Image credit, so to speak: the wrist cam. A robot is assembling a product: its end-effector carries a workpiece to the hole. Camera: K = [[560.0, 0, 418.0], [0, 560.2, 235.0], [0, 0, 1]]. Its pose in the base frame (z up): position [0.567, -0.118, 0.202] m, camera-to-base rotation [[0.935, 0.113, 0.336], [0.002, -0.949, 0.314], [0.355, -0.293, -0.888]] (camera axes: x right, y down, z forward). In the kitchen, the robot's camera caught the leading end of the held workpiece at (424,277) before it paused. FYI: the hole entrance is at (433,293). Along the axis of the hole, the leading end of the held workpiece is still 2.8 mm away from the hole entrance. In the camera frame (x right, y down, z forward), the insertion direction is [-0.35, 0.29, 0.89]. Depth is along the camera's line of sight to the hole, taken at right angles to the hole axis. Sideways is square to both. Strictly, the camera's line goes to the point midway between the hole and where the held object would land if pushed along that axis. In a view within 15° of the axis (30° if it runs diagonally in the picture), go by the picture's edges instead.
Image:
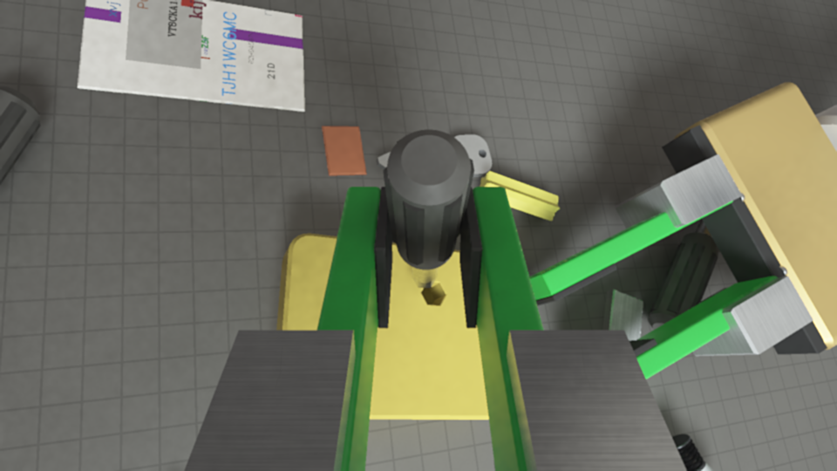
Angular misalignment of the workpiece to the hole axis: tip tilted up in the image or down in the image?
Down

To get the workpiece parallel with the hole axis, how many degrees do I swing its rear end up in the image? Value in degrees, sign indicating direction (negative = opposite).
-11

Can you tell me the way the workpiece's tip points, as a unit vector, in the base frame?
[0.35, -0.01, -0.93]

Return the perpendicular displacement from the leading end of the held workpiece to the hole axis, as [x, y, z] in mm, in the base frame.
[4.7, -4.8, 0.0]

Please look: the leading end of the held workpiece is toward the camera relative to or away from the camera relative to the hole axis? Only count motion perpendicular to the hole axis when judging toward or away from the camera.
Toward

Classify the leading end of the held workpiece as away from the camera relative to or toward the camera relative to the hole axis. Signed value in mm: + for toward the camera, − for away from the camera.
1

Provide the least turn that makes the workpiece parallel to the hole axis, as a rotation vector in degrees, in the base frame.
[1, 21, 0]

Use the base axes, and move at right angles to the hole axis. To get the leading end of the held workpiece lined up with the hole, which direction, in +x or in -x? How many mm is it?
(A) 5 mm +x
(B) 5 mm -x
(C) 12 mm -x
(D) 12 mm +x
A

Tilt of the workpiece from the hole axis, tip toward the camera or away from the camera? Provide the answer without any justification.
Away

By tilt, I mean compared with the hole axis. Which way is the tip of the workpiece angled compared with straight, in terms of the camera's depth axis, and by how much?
Away from the camera, 17°

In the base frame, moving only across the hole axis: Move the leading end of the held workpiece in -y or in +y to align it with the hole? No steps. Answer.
-y

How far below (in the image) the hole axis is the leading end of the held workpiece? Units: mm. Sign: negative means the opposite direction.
-7

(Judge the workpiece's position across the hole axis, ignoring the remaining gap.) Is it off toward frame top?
Yes
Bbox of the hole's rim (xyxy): [422, 281, 445, 305]
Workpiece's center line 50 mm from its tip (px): (426,231)
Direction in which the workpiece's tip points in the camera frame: [0.00, 0.32, 0.95]
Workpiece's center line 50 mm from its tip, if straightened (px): (489,236)
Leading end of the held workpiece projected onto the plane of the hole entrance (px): (421,279)
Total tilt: 21°
